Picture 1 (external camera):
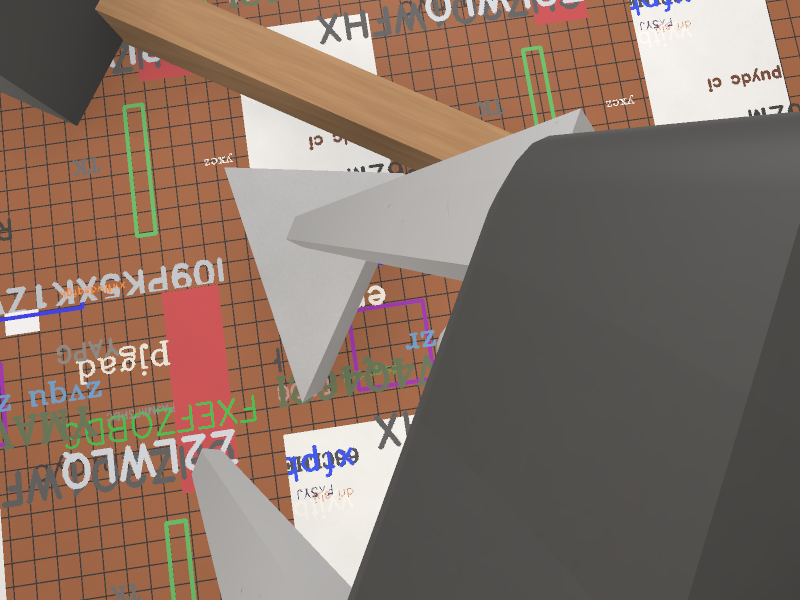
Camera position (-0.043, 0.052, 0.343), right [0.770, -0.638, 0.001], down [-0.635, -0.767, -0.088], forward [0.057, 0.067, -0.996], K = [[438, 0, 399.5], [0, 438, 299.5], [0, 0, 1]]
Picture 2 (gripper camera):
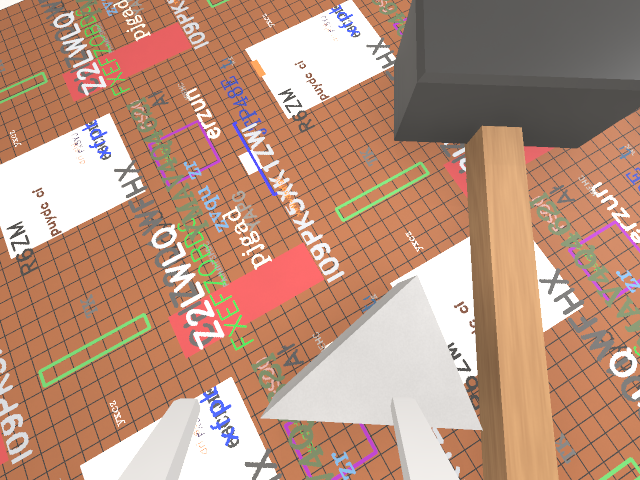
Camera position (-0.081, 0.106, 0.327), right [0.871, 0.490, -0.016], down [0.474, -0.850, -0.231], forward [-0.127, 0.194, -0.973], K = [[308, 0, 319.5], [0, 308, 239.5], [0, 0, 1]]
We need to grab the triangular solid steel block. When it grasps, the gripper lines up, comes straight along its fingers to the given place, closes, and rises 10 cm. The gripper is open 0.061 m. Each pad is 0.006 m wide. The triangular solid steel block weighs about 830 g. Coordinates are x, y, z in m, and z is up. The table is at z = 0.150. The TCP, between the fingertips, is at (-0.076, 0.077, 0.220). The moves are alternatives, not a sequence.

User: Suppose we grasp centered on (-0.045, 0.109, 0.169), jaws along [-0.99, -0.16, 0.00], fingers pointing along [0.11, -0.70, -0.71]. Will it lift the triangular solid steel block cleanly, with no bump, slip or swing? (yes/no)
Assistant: no

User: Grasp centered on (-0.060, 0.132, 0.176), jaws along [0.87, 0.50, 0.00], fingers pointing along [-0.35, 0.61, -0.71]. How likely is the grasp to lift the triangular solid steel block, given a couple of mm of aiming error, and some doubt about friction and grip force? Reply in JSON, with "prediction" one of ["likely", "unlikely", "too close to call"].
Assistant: {"prediction": "unlikely"}

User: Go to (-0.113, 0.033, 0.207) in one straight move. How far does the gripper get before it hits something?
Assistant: All the way
